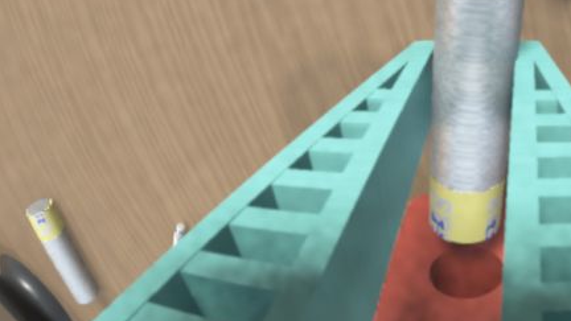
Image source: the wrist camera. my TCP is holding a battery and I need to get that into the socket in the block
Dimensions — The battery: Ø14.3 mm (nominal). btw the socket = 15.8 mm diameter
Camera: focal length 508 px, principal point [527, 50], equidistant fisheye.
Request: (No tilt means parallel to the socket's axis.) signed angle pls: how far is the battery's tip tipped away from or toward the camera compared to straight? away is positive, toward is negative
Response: +4°

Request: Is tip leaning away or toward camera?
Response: away

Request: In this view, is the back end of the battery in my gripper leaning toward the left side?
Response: No

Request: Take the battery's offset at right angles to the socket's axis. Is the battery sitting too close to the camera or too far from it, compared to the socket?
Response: Too far
